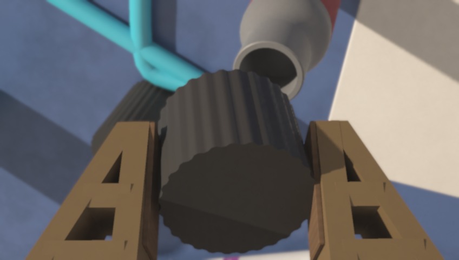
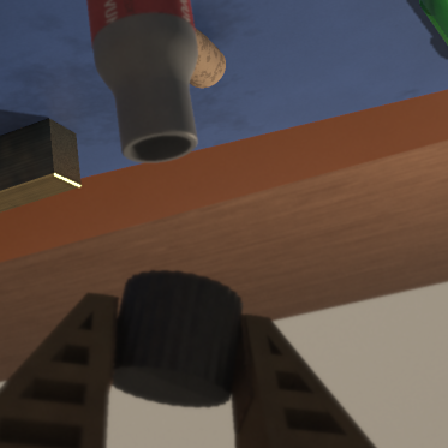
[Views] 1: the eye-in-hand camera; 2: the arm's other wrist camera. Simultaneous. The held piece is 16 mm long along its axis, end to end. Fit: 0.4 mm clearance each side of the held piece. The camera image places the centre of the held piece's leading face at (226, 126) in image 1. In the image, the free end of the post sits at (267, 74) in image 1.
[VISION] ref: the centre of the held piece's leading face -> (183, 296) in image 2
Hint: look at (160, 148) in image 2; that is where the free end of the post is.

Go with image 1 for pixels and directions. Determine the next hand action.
Tilt the held piece's back end 21 degrees left, pivoting on its leading end. Shift the held piece 2.7 mm right and 3.6 mm to the far side. Then slide it straight on.
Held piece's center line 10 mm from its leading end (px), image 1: (233, 173)
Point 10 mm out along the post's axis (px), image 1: (256, 101)
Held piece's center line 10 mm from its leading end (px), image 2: (173, 354)
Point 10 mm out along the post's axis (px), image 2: (168, 201)
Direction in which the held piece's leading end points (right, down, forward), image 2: [0.15, -0.82, 0.55]
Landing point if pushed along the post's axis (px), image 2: (163, 157)
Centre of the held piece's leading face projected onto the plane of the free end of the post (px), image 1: (261, 53)
